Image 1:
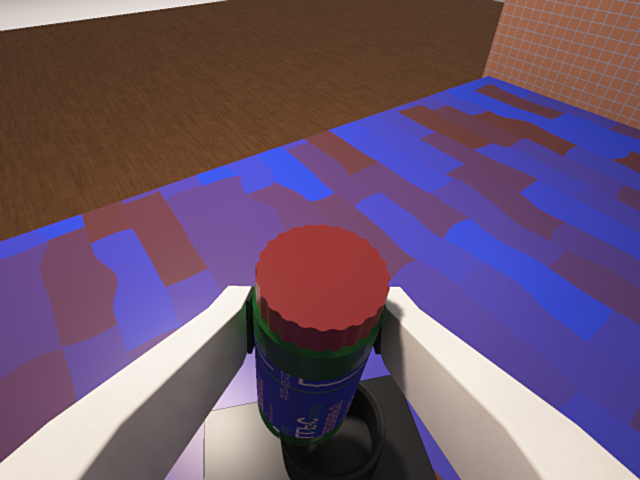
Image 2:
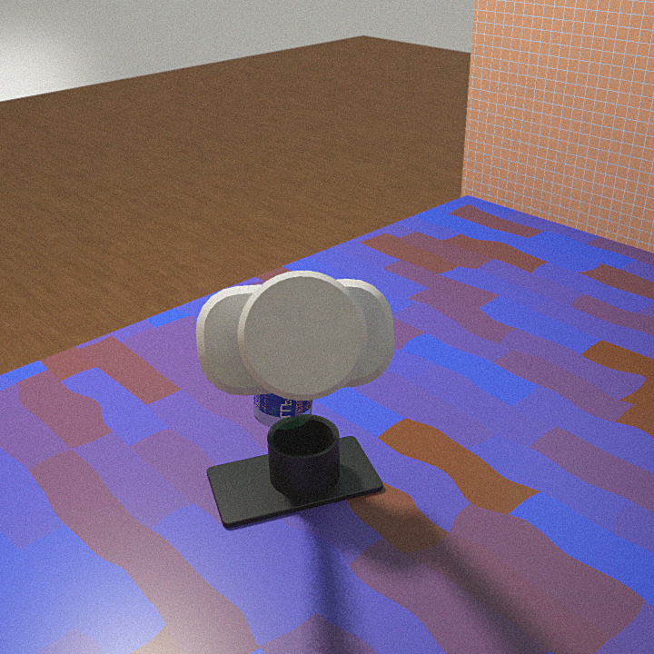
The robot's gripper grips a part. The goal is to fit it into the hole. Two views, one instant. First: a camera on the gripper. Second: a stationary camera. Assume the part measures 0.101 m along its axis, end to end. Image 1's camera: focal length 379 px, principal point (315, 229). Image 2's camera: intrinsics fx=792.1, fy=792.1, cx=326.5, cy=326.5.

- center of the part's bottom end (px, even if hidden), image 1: (303, 397)
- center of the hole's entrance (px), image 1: (332, 420)
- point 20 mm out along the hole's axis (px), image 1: (333, 404)
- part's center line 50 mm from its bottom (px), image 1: (311, 348)
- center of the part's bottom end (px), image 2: (282, 412)
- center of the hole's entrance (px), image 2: (303, 434)
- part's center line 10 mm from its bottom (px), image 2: (282, 402)
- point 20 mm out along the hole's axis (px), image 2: (302, 414)
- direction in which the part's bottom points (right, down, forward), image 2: [-0.07, 0.85, 0.52]
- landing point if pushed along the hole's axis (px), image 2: (283, 433)
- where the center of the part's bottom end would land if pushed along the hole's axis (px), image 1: (303, 414)
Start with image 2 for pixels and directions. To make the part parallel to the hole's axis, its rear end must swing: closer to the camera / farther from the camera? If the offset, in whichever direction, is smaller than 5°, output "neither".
neither
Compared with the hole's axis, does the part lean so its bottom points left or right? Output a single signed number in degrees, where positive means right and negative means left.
-5
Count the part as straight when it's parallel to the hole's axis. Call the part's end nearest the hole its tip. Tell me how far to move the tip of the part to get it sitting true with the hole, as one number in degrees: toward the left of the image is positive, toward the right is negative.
-5°
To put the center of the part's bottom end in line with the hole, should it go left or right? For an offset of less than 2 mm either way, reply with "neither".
right
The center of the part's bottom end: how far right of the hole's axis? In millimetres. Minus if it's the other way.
-15.6
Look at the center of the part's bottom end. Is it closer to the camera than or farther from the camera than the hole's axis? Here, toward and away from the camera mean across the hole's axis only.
farther
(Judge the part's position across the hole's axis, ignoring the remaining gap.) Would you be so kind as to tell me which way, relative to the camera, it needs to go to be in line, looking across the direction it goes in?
Toward the camera
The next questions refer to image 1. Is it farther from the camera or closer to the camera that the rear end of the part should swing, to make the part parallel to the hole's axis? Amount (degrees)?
farther, 2°
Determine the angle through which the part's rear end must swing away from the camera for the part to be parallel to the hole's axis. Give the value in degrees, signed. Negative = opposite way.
+2
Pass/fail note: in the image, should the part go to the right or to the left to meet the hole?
To the right
